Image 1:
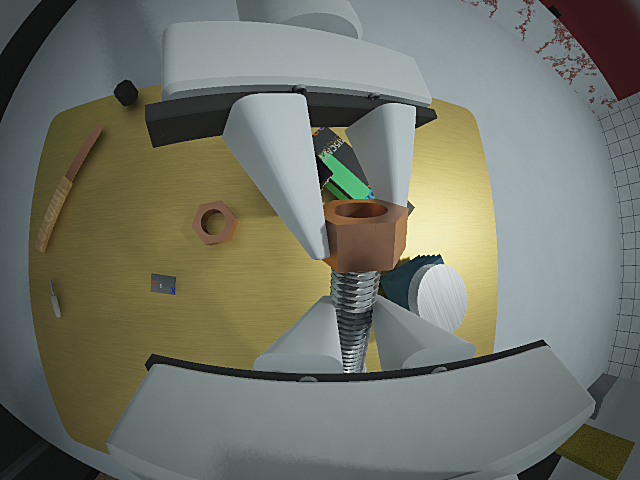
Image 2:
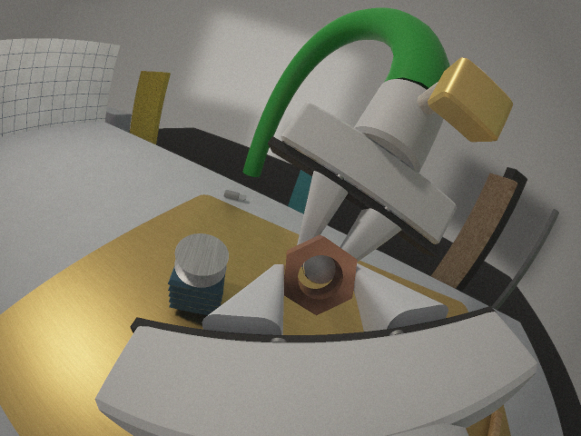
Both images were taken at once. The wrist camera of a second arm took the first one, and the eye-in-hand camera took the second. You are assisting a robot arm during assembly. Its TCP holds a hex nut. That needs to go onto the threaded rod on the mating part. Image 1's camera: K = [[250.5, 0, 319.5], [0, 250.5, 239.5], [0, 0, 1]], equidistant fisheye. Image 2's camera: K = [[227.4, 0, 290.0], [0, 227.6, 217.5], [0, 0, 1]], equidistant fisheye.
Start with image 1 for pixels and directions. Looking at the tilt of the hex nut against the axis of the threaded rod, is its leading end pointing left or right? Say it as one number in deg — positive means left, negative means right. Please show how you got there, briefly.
Leading end at (360, 251)
10 mm back along its center line: (360, 227)
If it were straight, that would be at (362, 227)
The difference has a component of 1.9 px left
At about 2.66 px/mm, that's 1.9 / 2.66 = 0.7 mm
Its tail end leans asin(0.7 / 10) = 4° that way, so its leading end points right
Answer: -4

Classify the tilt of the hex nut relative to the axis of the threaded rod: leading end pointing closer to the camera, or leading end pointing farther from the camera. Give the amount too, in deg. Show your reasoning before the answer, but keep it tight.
If it were straight, the hex nut would be seen about 62° from end-on
It's seen about 64° from end-on
Its tail end leans 64 - 62 = 2° farther from the camera, so its leading end points closer to the camera
Answer: 2 degrees closer

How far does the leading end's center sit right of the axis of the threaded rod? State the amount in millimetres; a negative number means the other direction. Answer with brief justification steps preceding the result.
Leading end at (360, 251), threaded rod at (356, 258)
Gap along the axis ≈ 1.4 mm
Pushed straight on, it lands at (359, 254)
Its miss has a component of 2.6 px right
Scale that way ≈ 2.57 px/mm
Offset = 2.6 / 2.57 = 1.0 mm
Answer: 1.0

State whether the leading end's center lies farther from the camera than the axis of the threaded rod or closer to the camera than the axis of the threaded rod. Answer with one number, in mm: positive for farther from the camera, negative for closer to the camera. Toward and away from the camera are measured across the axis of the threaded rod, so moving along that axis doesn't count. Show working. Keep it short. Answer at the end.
Leading end at (360, 251), threaded rod at (356, 258)
Gap along the axis ≈ 1.4 mm
Pushed straight on, it lands at (359, 254)
Its miss has a component of 3.8 px farther from the camera
Scale that way ≈ 1.24 px/mm
Offset = 3.8 / 1.24 = 3.1 mm
Answer: 3.1
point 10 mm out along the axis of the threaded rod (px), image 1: (358, 234)
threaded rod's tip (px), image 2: (321, 266)
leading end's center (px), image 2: (316, 269)
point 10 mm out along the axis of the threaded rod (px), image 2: (323, 269)
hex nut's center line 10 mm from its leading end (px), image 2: (318, 274)
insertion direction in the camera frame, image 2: [0.02, 0.09, 1.00]
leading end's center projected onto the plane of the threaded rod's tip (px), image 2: (315, 269)

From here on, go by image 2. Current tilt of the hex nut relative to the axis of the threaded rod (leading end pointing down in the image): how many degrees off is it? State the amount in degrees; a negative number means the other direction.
-4

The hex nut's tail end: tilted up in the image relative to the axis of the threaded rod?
no
